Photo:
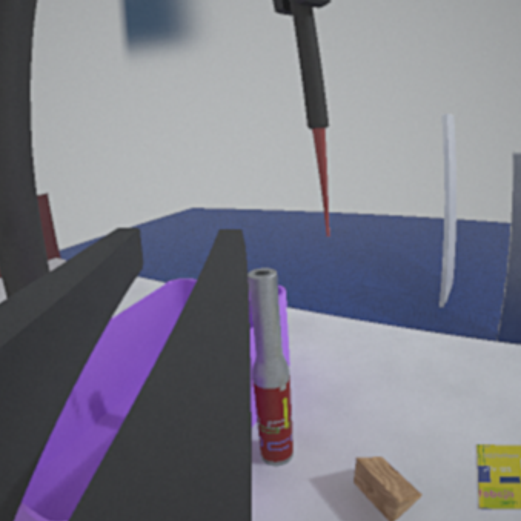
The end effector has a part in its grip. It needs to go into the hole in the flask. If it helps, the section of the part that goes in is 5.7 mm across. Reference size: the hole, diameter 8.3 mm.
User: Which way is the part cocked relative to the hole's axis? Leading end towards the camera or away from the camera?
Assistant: towards
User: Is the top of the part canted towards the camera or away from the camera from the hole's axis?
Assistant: away
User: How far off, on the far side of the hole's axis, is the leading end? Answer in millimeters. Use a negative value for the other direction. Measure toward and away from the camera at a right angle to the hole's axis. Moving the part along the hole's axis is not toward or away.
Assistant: -24.3
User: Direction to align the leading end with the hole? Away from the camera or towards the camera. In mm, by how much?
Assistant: away, 24.3 mm
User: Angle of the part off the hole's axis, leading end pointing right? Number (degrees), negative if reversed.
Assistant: +1
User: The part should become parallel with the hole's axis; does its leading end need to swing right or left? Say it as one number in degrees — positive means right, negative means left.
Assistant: -1
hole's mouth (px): (262, 273)
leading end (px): (328, 236)
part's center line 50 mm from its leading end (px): (317, 116)
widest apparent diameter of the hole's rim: 16 px
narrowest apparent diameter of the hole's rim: 6 px
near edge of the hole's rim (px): (261, 275)
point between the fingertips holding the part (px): (302, 9)
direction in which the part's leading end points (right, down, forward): [0.11, 0.97, 0.21]
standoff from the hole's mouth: 23.0 mm
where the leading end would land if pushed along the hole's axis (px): (329, 287)
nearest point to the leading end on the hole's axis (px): (257, 228)
